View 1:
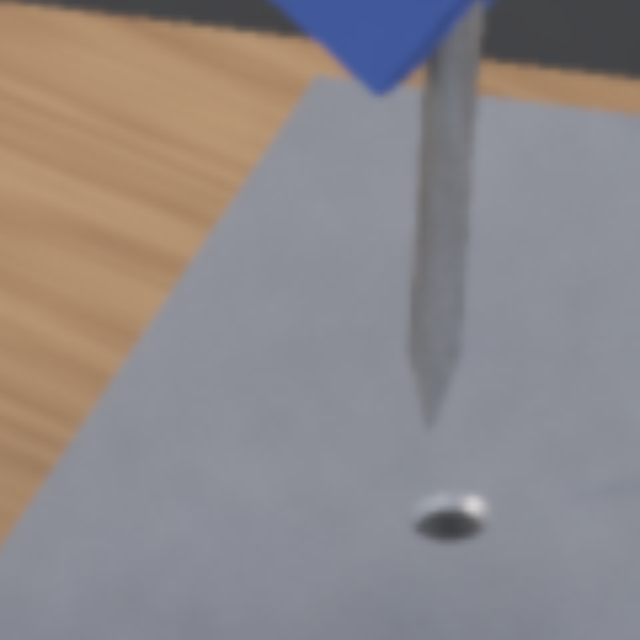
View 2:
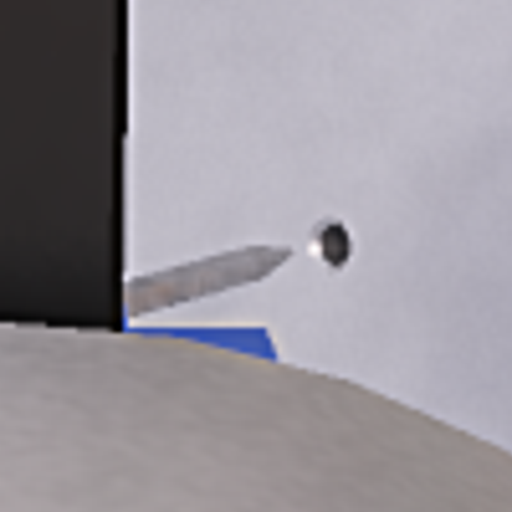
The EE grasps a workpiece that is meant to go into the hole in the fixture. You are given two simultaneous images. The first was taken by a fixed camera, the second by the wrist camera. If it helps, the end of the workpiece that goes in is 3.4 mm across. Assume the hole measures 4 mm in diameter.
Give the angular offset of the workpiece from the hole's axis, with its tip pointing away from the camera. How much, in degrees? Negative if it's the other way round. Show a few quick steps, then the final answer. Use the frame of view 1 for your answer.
If it were straight, the workpiece would be seen about 57° from end-on
It's seen about 66° from end-on
Its rear end leans 66 - 57 = 9° away from the camera, so its tip points toward the camera
So: -9
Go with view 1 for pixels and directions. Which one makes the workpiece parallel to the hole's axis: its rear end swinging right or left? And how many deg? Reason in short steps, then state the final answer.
Tip at (429, 427)
20 mm back along its center line: (447, 130)
If it were straight, that would be at (425, 153)
The difference has a component of 22.9 px right
At about 16.43 px/mm, that's 22.9 / 16.43 = 1.4 mm
Its rear end leans asin(1.4 / 20) = 4° that way, so its tip points left
So: Left, 4°
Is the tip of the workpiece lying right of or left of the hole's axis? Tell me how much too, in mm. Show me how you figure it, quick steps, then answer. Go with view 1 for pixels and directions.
Tip at (429, 427), hole at (449, 517)
Gap along the axis ≈ 6.5 mm
Pushed straight in, it lands at (431, 512)
Its miss has a component of 18.4 px left
Scale that way ≈ 15.64 px/mm
Offset = 18.4 / 15.64 = 1.2 mm
So: Left, 1.2 mm
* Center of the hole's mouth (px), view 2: (329, 245)
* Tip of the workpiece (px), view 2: (293, 252)
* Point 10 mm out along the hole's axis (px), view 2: (258, 248)
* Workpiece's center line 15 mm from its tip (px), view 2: (175, 285)
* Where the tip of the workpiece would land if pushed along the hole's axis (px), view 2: (339, 249)
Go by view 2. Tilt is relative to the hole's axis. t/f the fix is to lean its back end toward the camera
true
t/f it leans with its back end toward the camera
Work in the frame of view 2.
false
